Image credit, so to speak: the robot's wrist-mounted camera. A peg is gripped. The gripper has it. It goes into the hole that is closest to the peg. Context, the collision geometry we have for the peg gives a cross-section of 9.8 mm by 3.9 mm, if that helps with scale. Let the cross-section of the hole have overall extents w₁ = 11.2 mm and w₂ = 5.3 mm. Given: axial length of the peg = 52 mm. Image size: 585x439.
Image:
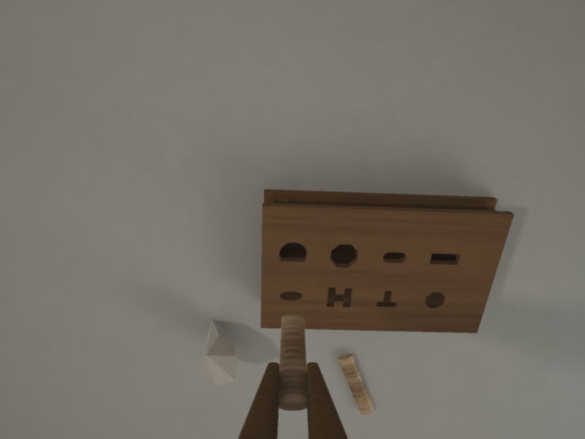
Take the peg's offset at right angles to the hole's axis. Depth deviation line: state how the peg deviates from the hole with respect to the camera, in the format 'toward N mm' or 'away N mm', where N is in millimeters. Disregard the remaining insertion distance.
toward 8.0 mm
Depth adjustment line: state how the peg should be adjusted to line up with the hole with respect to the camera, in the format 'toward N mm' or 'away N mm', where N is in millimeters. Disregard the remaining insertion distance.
away 8.0 mm
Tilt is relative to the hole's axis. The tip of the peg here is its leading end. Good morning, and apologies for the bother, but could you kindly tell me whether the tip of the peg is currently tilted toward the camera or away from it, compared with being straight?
Away
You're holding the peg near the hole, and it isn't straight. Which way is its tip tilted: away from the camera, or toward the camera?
away
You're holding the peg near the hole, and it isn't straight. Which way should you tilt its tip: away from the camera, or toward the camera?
toward
